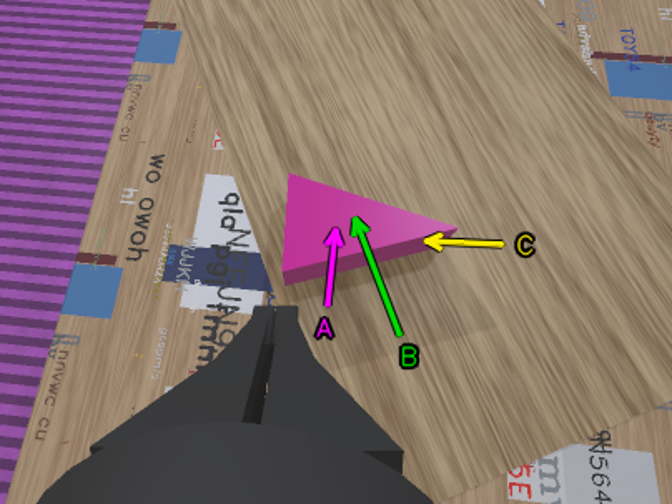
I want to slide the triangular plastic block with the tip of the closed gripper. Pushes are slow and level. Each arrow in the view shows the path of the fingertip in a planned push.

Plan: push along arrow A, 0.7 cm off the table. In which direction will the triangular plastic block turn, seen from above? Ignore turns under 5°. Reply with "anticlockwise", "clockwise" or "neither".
clockwise
